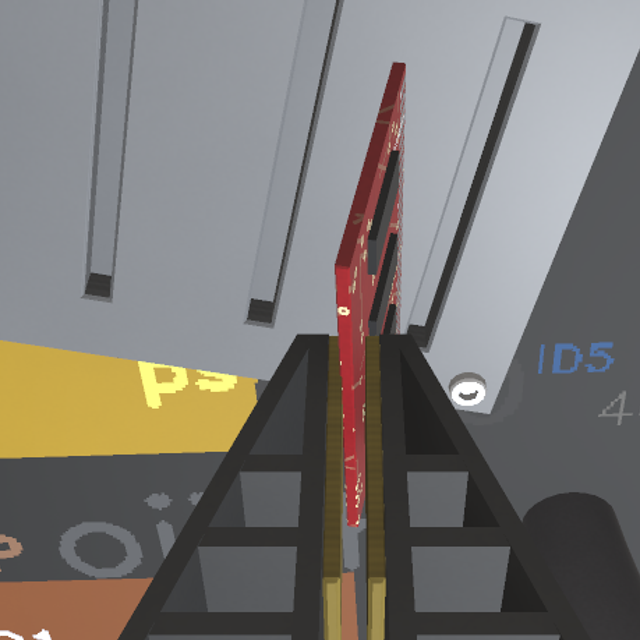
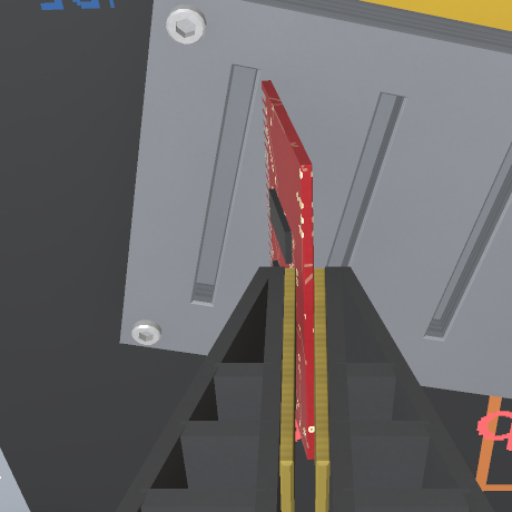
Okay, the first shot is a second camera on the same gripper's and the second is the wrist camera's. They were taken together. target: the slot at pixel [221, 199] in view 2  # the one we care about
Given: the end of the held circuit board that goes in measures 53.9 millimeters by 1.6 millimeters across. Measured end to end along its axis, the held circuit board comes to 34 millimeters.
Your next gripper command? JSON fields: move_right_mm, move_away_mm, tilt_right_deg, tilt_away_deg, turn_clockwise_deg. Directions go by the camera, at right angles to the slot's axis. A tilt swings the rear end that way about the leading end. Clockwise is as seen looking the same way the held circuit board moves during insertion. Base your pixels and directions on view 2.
{"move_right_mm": -9.6, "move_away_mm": 0.2, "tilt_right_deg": -10, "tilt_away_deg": 12, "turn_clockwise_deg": 12}
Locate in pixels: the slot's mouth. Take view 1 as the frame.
(462, 204)
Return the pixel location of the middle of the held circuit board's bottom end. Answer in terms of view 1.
(397, 220)
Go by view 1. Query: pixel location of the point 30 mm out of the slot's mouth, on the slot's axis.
(481, 340)
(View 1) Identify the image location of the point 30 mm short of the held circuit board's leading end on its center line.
(354, 391)
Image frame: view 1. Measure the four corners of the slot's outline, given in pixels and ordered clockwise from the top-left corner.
(507, 20), (536, 26), (426, 350), (403, 346)
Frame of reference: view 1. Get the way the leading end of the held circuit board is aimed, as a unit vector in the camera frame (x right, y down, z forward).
[0.20, -0.77, 0.61]
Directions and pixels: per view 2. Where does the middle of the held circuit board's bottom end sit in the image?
(272, 222)
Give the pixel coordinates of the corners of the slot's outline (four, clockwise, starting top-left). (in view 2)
(234, 66), (257, 71), (211, 305), (192, 302)
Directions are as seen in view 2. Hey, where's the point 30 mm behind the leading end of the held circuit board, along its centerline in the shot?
(304, 314)
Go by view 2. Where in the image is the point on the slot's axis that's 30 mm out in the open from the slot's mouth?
(207, 315)
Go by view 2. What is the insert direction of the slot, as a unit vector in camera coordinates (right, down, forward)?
[0.00, -0.68, 0.73]
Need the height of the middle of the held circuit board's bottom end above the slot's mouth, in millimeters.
5 mm
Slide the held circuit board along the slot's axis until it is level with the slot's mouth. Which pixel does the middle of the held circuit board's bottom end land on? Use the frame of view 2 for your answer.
(273, 203)
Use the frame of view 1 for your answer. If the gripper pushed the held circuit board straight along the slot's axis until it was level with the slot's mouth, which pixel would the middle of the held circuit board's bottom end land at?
(395, 199)
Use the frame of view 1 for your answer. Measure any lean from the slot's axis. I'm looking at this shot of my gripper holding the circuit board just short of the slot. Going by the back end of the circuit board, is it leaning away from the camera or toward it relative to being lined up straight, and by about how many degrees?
Away from the camera, 9°
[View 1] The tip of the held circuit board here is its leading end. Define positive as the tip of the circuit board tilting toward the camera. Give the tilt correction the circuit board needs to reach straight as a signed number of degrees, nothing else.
-9
